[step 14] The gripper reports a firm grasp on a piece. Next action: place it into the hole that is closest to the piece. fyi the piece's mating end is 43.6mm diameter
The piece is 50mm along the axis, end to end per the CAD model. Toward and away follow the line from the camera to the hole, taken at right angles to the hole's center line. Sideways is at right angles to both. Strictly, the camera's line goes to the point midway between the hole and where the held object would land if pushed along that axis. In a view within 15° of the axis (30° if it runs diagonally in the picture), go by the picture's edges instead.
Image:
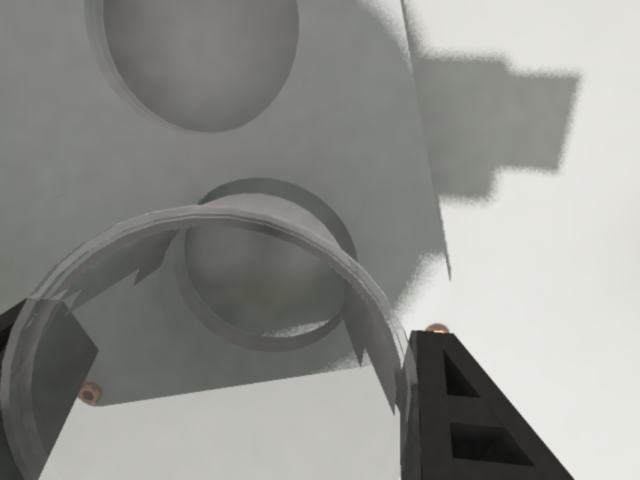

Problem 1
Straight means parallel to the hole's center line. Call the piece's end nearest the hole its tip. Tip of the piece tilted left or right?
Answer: Left
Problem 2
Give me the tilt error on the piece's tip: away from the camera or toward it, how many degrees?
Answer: Away from the camera, 10°
